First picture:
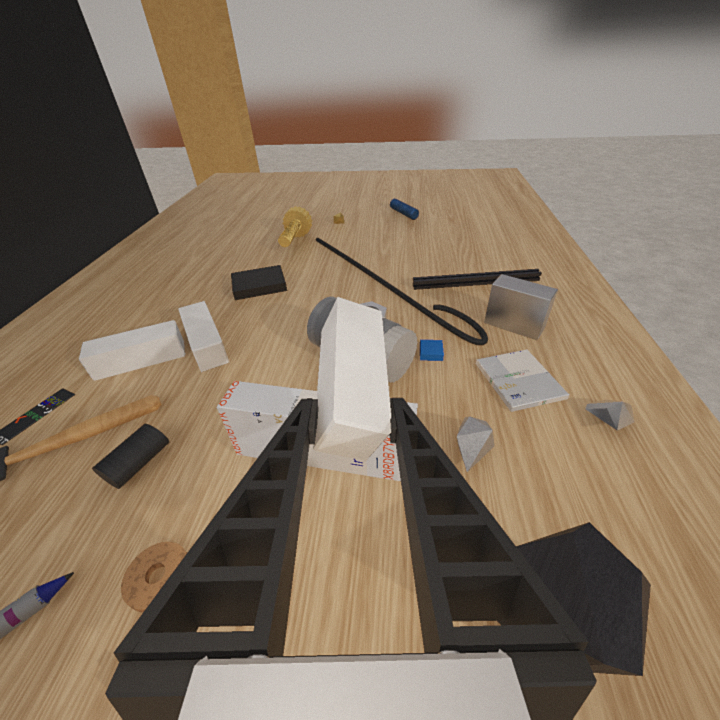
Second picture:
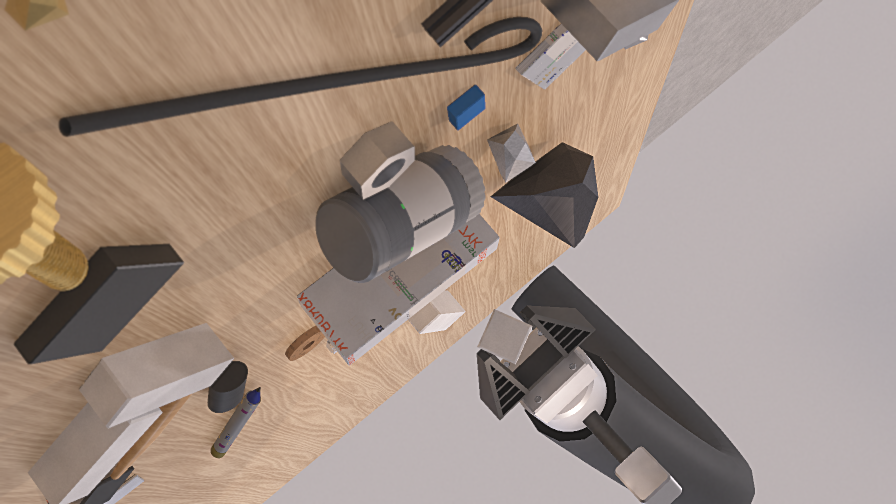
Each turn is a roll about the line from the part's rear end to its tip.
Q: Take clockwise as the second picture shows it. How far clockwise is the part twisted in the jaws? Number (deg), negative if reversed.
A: -22.6
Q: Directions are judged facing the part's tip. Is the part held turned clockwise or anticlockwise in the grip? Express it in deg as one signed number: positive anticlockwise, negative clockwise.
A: +22.6
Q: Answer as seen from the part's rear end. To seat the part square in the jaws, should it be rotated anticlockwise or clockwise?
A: anticlockwise
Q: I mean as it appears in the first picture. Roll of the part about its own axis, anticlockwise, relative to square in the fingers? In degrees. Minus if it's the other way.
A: -22.6
